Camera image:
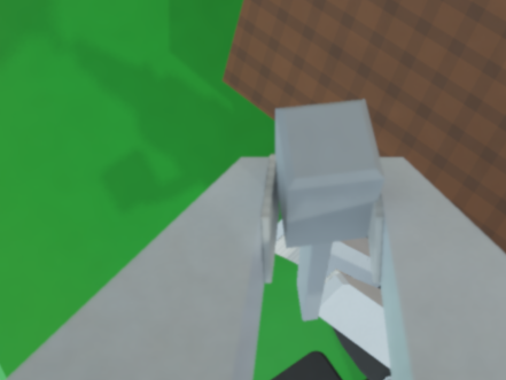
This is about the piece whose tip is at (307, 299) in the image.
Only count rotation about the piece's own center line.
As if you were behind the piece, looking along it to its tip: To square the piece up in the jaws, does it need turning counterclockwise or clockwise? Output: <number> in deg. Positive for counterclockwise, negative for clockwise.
-10
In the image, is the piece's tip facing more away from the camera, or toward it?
away
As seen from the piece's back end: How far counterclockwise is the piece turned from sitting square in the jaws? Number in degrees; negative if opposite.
10
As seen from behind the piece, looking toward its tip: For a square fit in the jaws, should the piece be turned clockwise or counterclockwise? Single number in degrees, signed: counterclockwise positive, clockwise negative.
-10
